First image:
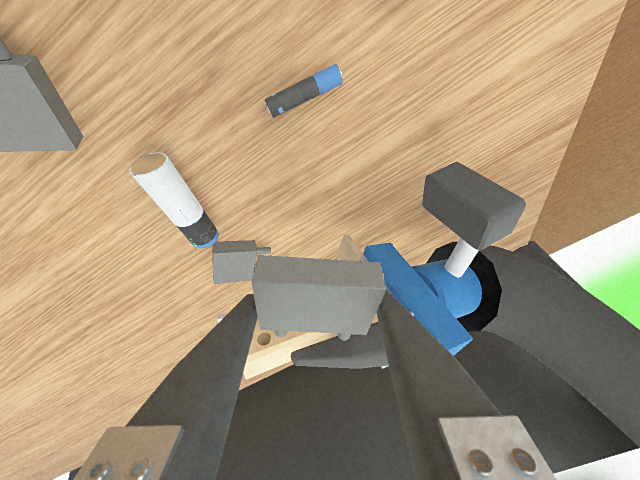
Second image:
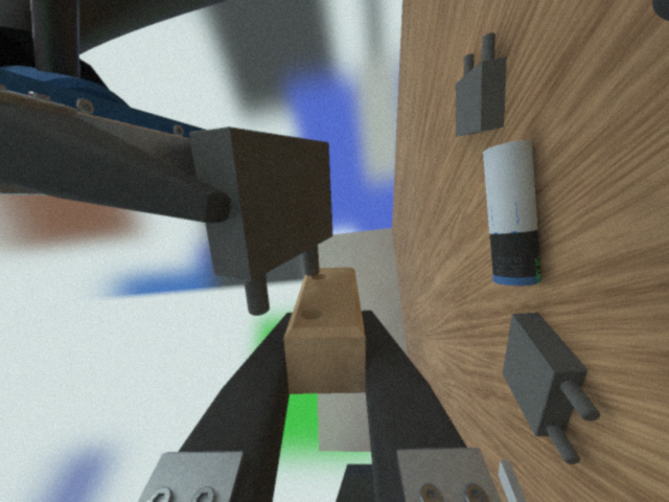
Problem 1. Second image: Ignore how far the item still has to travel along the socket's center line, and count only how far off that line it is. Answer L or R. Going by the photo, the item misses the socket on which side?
L
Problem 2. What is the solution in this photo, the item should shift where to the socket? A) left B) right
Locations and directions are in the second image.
B
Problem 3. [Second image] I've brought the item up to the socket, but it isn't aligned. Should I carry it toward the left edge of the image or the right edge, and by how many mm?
The right edge, 10 mm
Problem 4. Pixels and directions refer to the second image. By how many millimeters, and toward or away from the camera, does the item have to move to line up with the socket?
6 mm away from the camera.
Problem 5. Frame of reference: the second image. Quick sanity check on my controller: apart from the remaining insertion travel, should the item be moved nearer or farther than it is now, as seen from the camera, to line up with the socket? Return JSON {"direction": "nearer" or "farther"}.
{"direction": "farther"}
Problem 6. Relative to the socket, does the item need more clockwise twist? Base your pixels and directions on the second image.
No.
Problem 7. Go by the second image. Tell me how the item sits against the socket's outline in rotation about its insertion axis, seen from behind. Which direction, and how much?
Clockwise, 24 degrees
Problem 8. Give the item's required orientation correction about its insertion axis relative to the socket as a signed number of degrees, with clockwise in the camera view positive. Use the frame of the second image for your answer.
-24°
